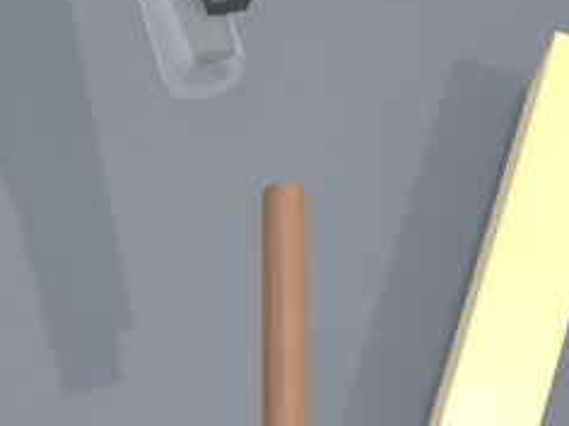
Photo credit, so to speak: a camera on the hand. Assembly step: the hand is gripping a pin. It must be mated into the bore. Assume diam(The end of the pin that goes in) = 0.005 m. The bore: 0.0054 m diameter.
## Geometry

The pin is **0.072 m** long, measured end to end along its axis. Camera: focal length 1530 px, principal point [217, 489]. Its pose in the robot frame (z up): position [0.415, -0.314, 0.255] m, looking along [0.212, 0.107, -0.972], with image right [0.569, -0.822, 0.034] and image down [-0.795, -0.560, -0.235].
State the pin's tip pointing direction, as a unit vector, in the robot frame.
[0.83, 0.56, -0.08]
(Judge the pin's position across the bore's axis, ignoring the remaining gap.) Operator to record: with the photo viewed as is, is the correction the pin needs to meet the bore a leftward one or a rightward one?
Leftward
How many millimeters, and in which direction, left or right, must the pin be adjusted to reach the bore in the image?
4.3 mm, left
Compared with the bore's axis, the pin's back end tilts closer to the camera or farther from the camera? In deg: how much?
4 degrees closer
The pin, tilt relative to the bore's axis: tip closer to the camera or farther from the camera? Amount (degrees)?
4 degrees farther
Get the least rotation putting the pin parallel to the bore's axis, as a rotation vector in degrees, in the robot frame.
[1, 0, 16]
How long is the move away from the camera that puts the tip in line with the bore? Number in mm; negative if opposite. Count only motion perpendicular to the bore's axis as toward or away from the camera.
0.1
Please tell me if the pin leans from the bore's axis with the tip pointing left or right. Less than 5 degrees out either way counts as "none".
right
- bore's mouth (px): [206, 75]
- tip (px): [284, 193]
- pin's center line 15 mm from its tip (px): [285, 318]
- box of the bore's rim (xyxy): [183, 61, 228, 89]
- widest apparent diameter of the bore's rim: 48 px
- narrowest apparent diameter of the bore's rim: 25 px
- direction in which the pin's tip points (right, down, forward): [0.01, -0.95, 0.31]
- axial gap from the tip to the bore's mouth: 17.1 mm
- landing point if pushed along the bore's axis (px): [241, 63]
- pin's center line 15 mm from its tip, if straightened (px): [324, 314]
